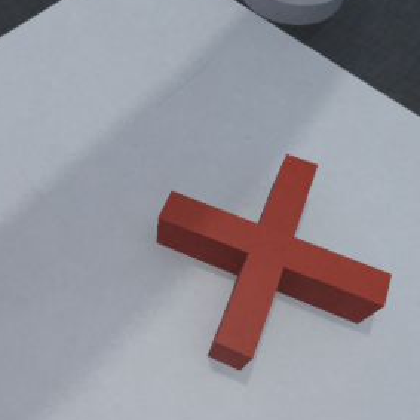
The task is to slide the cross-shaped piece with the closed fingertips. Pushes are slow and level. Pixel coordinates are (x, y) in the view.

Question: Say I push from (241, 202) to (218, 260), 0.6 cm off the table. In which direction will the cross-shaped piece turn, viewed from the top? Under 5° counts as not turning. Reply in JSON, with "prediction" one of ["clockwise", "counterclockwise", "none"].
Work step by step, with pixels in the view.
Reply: In the view, it goes mostly down.
The center of mass is at (264, 257). Projected to the push's height, it's at (260, 264).
The push's line passes left of the center of mass.
Pushing down, left of the center of mass, turns it counterclockwise.
Answer: {"prediction": "counterclockwise"}
